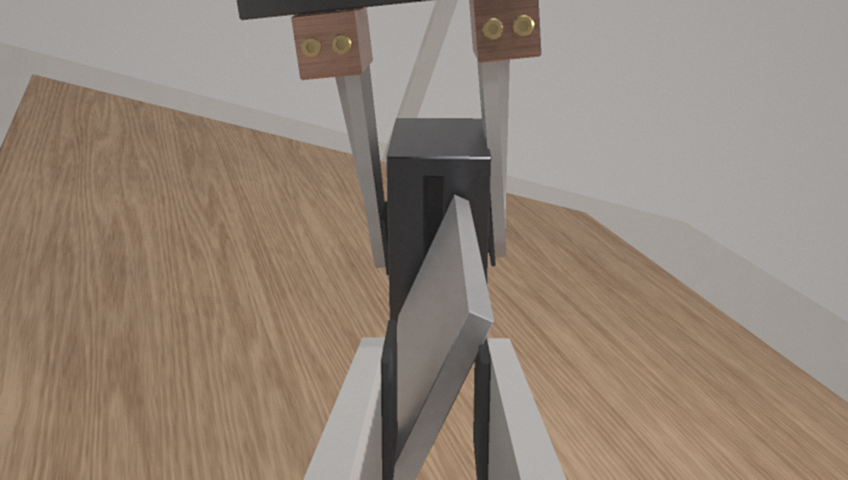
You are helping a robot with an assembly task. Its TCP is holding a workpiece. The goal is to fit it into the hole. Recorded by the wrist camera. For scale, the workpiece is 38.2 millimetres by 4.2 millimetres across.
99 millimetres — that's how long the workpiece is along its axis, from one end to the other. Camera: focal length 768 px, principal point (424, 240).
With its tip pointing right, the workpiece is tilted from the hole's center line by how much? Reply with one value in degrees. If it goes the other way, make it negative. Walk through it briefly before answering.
Tip at (433, 259)
50 mm back along its center line: (431, 318)
If it were straight, that would be at (430, 349)
The difference has a component of 0.2 px right
At about 4.6 px/mm, that's 0.2 / 4.6 = 0.0 mm
Its back end leans asin(0.0 / 50) = 0° that way
Answer: 0
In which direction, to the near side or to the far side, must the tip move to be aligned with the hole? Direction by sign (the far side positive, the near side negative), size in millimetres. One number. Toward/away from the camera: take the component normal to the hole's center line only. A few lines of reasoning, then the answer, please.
Tip at (433, 259), hole at (433, 243)
Gap along the axis ≈ 5.3 mm
Pushed straight in, it lands at (433, 251)
Its miss has a component of 8.3 px to the far side
Scale that way ≈ 3.25 px/mm
Offset = 8.3 / 3.25 = 2.6 mm
Answer: -2.6
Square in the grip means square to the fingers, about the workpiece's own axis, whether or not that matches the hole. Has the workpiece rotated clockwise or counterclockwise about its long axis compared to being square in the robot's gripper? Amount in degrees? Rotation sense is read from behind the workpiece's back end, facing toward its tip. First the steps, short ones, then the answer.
Across its tip, its midline runs from (426, 256) to (439, 262)
Square in the fingers, that would run from (425, 259) to (440, 259)
So it's rolled about 24° clockwise
Answer: Clockwise, 24 degrees
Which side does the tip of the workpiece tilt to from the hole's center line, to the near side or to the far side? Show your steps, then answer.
If it were straight, the workpiece would be seen about 23° from end-on
It's seen about 15° from end-on
Its back end leans 23 - 15 = 8° to the near side, so its tip points to the far side
Answer: Far side
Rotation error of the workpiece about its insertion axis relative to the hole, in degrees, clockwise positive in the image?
+24
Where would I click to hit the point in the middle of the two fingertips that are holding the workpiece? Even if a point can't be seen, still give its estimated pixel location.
(435, 380)
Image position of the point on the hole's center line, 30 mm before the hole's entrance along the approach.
(432, 288)
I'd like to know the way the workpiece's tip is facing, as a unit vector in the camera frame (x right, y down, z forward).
[0.02, -0.23, 0.97]
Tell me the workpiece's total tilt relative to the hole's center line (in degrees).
8 degrees
